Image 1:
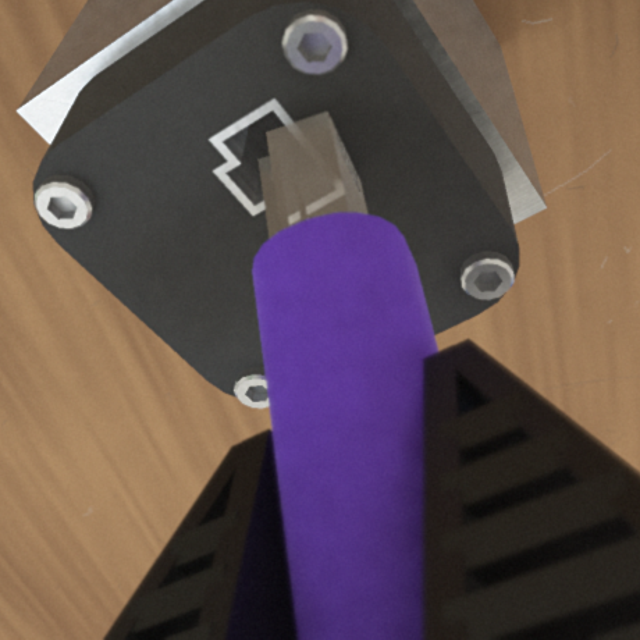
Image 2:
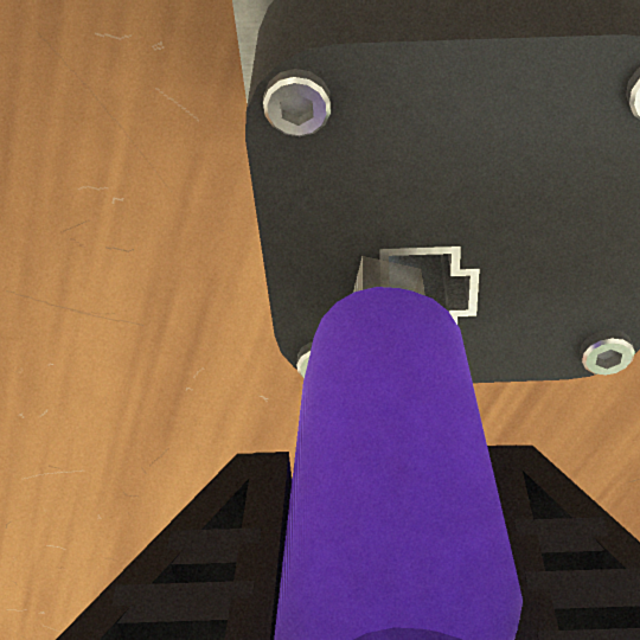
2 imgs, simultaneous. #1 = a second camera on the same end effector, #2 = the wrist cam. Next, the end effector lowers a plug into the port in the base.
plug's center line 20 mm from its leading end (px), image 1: x=345, y=312
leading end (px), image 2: x=379, y=308
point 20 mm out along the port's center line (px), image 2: x=431, y=431

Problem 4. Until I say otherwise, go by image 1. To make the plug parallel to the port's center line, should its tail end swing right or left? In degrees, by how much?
12° left

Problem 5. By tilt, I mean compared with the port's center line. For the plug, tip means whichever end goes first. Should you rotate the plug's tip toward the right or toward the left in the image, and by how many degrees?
Toward the right, 12°

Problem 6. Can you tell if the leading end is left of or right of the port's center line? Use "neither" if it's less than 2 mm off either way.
right
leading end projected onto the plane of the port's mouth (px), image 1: x=315, y=145

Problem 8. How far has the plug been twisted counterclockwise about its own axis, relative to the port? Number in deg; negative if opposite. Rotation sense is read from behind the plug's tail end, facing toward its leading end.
-16

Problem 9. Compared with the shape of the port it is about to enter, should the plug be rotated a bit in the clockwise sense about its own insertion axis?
No
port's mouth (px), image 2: x=419, y=294
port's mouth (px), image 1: x=280, y=165
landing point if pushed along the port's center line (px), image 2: x=378, y=295

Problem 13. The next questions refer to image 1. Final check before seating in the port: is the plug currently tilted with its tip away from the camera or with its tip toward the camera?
It is tilted with its tip 15° toward the camera.

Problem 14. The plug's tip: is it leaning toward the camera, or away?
toward

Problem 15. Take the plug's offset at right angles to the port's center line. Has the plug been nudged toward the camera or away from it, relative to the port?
Toward it

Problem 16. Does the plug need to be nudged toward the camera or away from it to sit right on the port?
Away from it
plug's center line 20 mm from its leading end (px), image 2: x=383, y=397
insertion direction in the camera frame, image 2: [-0.03, -0.69, 0.72]
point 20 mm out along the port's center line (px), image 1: x=264, y=280
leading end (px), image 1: x=314, y=155
